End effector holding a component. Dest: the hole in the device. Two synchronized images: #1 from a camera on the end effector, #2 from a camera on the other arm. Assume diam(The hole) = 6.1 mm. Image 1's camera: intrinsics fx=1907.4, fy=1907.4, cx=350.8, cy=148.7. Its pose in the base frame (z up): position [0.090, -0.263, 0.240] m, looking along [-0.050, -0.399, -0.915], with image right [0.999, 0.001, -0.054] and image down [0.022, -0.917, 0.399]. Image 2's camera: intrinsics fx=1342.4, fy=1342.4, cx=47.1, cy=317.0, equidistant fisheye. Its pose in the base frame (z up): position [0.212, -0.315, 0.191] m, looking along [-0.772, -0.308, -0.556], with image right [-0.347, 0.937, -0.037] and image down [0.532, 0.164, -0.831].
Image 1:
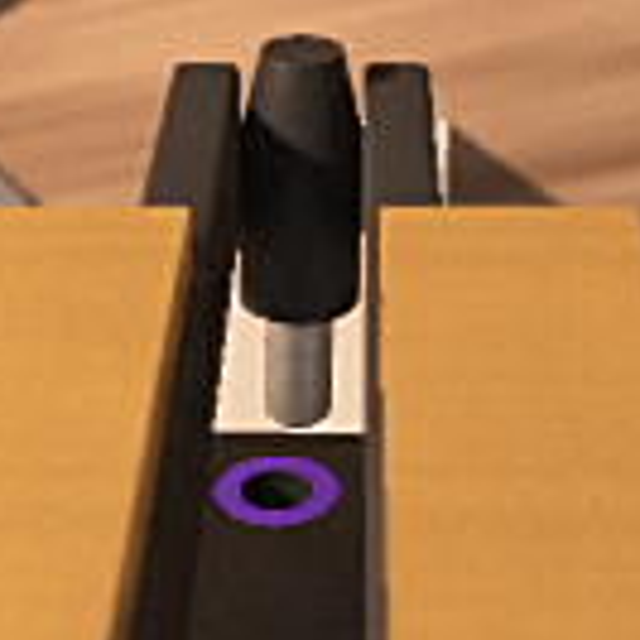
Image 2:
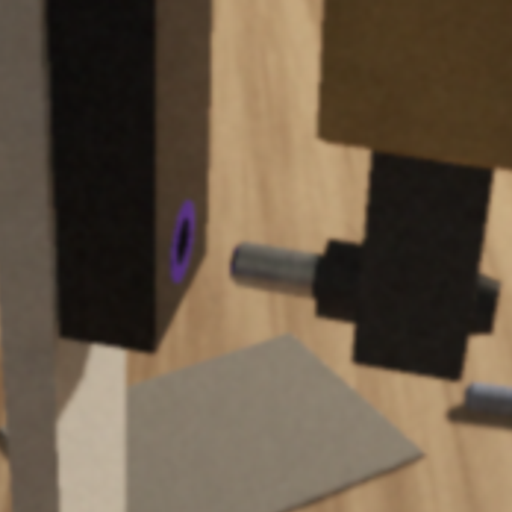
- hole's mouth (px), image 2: [182, 241]
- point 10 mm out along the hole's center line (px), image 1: [274, 384]
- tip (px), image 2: [233, 262]
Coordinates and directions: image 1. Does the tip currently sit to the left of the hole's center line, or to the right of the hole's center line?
right
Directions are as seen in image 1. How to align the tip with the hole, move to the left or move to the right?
left
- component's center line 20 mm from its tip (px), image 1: [300, 192]
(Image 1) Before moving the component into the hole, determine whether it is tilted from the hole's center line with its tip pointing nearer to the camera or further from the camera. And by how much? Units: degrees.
0.2° further
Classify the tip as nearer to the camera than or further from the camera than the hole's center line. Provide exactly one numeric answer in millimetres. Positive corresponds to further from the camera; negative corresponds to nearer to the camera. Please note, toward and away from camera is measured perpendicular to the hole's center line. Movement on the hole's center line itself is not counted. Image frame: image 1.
0
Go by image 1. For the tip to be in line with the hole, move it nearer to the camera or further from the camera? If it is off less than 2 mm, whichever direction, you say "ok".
ok
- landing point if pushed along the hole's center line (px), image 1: [298, 486]
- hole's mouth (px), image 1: [276, 490]
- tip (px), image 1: [298, 416]
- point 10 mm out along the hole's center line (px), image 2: [263, 254]
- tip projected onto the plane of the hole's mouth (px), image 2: [178, 253]
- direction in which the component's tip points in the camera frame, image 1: [-0.02, 0.92, 0.40]
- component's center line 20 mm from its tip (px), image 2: [398, 291]
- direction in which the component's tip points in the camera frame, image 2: [-0.93, -0.17, 0.32]
